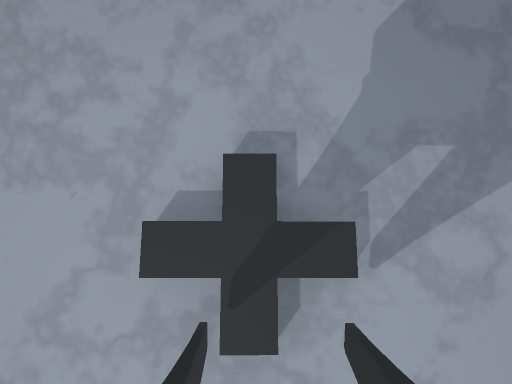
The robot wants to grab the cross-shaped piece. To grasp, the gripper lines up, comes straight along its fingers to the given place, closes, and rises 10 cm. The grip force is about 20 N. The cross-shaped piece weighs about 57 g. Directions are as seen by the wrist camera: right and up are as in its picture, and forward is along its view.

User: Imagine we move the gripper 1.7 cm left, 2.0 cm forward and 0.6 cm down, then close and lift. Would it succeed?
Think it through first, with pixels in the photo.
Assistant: Open fingertips: (174, 328) and (291, 329)
Their height above the table: 1.0 cm
Way in: clear.
The fingers overlap it by 0.9 cm from their tips.
Width at the pads: 2.4 cm
Once gripped, the pads press on it head-on.
Weight: about 57 g
Center of mass: (249, 248)
The pads can hold that.
Answer: Yes.

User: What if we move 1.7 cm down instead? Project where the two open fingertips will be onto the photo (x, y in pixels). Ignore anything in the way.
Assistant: (207, 381) and (344, 381)

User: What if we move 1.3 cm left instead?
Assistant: (172, 334) and (309, 335)

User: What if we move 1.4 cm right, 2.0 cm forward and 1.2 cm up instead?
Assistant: (246, 287) and (363, 288)

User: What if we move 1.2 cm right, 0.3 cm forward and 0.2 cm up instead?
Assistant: (241, 325) and (374, 326)

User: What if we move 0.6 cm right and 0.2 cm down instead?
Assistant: (223, 341) and (360, 341)
